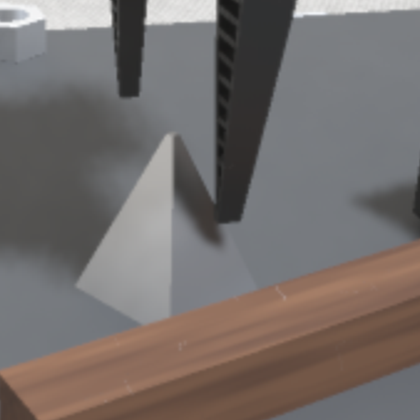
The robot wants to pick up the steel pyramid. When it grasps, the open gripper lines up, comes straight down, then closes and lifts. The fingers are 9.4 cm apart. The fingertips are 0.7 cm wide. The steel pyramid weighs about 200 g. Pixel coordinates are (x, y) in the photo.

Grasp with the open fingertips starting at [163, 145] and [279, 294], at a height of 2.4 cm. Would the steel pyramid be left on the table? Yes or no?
Yes
